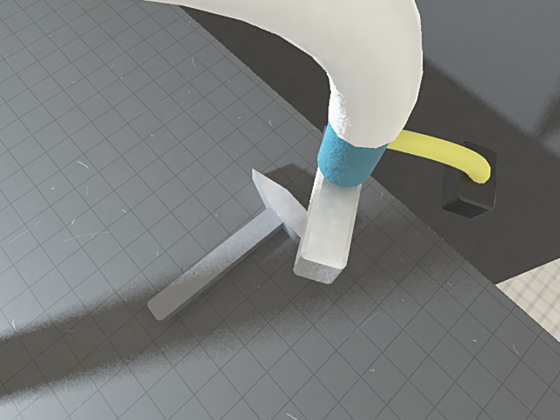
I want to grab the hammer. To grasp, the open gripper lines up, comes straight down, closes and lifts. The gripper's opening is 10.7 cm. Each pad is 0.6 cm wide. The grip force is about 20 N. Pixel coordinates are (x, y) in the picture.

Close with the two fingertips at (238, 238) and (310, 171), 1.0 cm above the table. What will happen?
A finger hits the hammer on the way in.
